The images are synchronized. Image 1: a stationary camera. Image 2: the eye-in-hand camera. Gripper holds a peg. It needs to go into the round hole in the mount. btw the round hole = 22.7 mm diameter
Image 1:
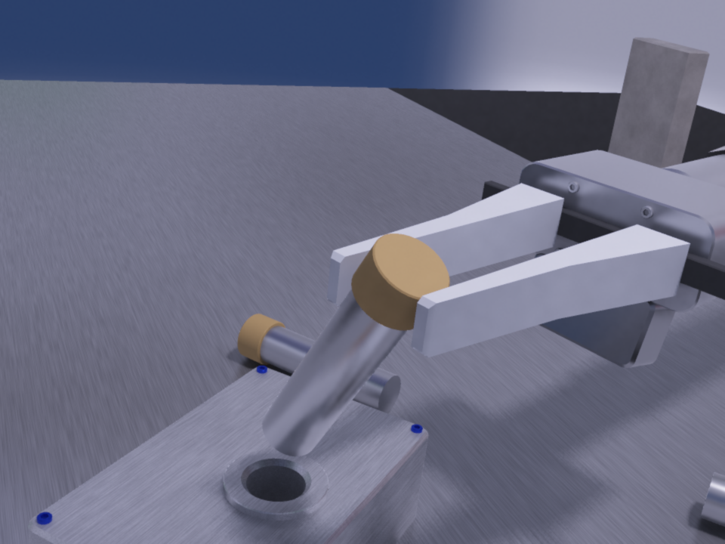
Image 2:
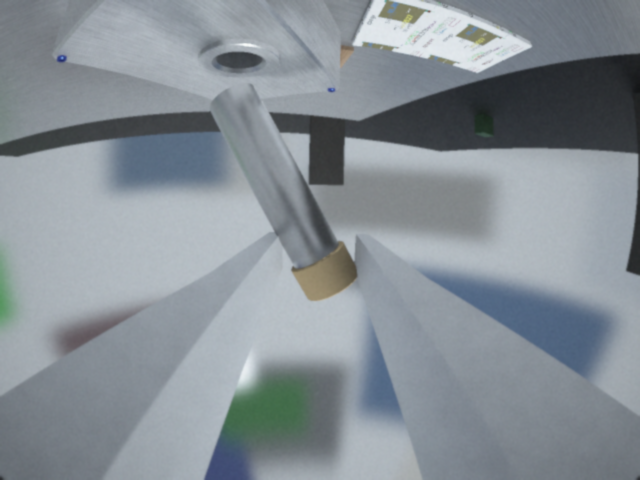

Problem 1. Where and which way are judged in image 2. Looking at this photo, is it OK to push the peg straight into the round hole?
Not yet. Tilt the peg's tail end 27 deg to the left and 11 deg away from the viewer, pivoting on its tip. Shift the peg 1.8 mm to the right and 4.7 mm away from the viewer. Then push it straight in.
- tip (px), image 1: [290, 429]
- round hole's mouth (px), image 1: [276, 479]
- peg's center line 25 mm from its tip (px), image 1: [316, 393]
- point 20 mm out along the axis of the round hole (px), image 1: [280, 434]
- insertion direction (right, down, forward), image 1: [-0.11, 0.92, 0.39]
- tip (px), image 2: [232, 98]
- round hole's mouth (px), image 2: [238, 63]
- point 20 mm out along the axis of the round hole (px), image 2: [235, 100]
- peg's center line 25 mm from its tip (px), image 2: [255, 143]
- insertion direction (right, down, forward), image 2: [0.02, -0.98, -0.21]
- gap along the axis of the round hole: 20.2 mm
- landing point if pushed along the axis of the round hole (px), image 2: [235, 59]
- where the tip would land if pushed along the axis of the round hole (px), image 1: [286, 474]
